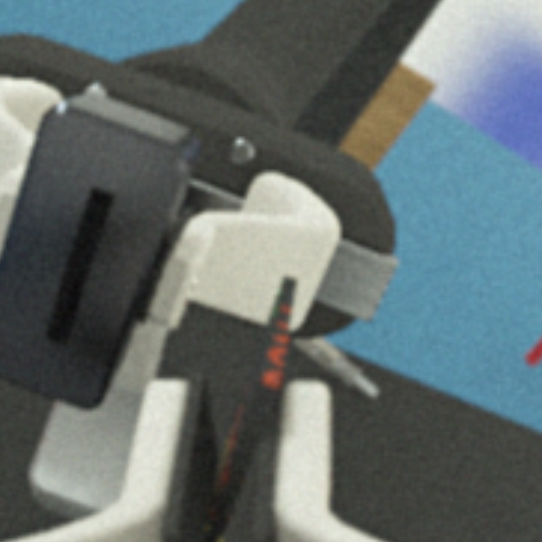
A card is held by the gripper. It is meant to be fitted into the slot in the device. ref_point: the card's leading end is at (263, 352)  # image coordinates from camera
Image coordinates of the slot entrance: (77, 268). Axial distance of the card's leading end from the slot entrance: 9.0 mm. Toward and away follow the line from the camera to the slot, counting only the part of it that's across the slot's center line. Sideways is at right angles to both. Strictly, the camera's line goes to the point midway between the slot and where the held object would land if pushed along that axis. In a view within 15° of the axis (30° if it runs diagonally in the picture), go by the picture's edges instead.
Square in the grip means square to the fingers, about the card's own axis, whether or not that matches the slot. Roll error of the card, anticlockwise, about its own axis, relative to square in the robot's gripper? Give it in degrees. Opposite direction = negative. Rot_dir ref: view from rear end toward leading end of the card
-20
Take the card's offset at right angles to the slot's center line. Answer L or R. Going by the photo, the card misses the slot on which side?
R
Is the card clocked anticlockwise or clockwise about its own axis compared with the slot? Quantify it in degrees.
anticlockwise, 3°
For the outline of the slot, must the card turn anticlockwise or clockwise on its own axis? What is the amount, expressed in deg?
clockwise, 3°
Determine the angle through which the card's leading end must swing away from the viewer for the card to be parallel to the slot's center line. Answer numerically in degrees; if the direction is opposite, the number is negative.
3
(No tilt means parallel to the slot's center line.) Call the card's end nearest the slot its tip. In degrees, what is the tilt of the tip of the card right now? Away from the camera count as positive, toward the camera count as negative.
-3°
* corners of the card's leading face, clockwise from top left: (283, 273), (298, 278), (245, 423), (232, 419)
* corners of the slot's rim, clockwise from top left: (91, 185), (116, 194), (66, 346), (44, 338)
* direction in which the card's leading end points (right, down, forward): [0.00, -0.44, 0.90]
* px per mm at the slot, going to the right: 6.5
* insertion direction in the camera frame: [-0.05, -0.41, 0.91]
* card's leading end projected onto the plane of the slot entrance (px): (266, 328)
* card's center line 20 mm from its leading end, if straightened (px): (254, 417)
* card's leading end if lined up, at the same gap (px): (61, 287)
